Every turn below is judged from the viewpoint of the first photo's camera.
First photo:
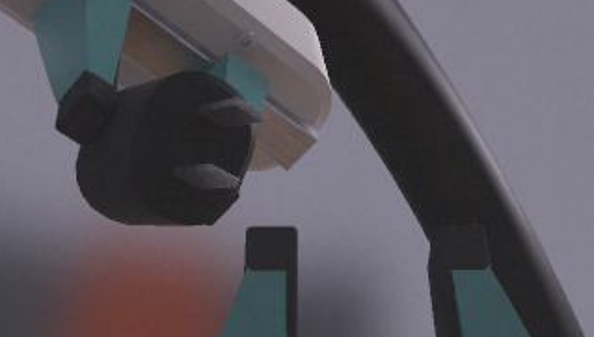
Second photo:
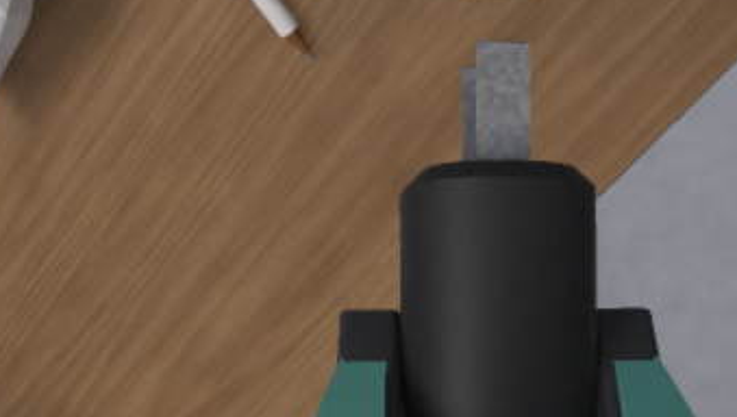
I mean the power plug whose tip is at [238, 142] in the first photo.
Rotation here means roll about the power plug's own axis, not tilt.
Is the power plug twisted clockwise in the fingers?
No
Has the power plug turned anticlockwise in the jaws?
Yes
